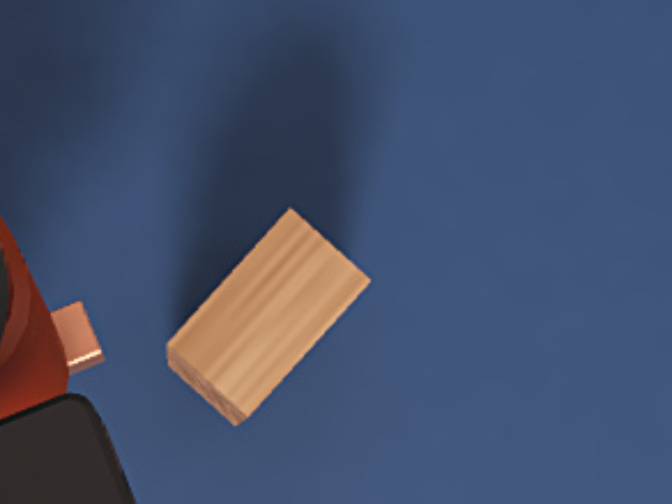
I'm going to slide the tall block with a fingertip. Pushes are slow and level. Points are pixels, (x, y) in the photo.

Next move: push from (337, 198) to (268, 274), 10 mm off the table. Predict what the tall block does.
It slides, and turns counterclockwise by about 10° (seen from above).
